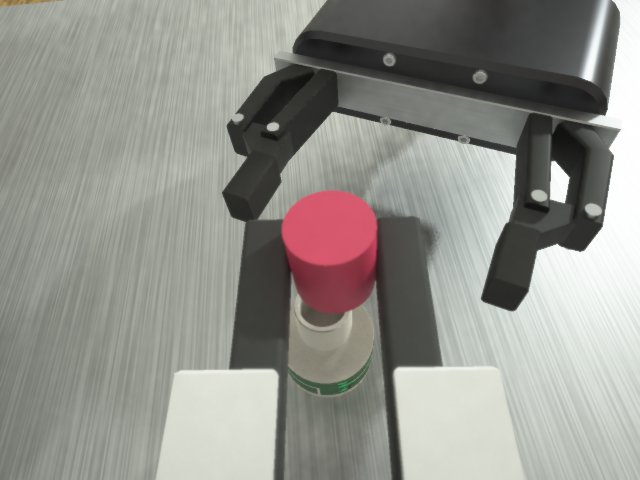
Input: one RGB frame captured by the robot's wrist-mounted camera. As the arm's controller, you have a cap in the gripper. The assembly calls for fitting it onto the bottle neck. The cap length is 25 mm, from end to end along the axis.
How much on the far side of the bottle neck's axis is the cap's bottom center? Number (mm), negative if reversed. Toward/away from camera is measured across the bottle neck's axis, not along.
0
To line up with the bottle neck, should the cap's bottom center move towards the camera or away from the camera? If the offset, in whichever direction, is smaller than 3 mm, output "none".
none
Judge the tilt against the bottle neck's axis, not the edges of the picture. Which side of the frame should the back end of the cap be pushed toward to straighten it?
Right
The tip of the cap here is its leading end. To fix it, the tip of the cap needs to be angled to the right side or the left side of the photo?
It needs to be angled to the left side.
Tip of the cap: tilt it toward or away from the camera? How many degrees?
Away, 2°
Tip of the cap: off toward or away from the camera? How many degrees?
Toward, 2°
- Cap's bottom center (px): (334, 277)
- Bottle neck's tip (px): (322, 304)
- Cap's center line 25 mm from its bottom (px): (328, 225)
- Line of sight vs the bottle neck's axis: 26°
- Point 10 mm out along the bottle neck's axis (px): (321, 290)
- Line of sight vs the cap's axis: 32°
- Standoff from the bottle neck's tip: 18 mm
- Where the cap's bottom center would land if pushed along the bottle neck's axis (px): (336, 304)
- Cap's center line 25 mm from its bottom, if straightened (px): (332, 228)
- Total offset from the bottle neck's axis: 4 mm
